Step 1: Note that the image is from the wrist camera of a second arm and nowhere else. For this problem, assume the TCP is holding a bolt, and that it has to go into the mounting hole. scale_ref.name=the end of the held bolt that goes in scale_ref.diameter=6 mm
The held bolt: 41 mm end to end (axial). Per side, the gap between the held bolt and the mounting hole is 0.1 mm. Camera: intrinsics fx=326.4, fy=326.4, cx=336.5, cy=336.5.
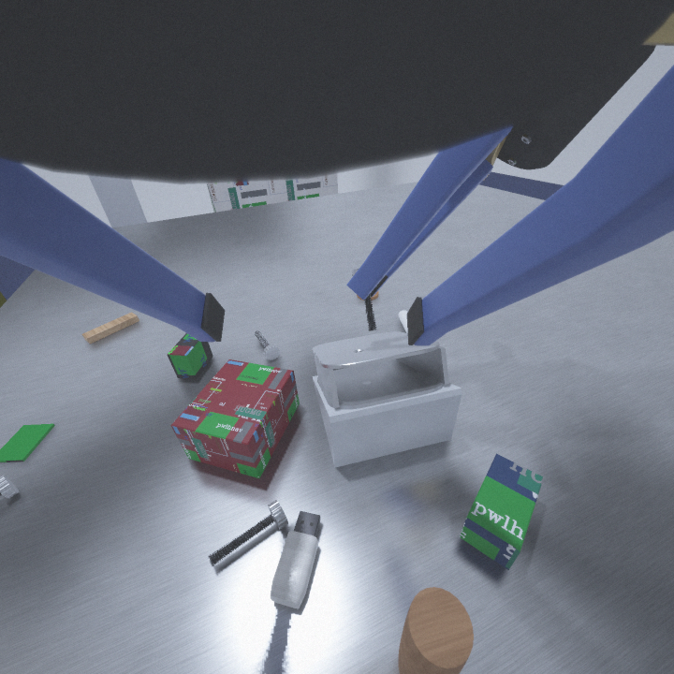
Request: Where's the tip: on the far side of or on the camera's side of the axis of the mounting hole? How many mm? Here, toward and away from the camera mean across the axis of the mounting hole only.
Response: Unclear from this view: probably between 13.0 mm to the camera's side and 2.0 mm to the far side. A closer look or another angle would help.
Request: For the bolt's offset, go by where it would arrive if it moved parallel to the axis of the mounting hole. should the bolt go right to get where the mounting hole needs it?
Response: no
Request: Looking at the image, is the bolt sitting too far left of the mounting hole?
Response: No
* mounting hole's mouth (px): [358, 350]
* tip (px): [372, 330]
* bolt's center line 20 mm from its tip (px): [367, 300]
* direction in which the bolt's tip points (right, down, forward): [0.17, 0.98, 0.13]
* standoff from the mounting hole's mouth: 12.8 mm
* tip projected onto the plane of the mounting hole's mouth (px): [375, 348]
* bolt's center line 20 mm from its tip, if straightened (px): [368, 300]
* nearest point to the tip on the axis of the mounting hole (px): [356, 332]
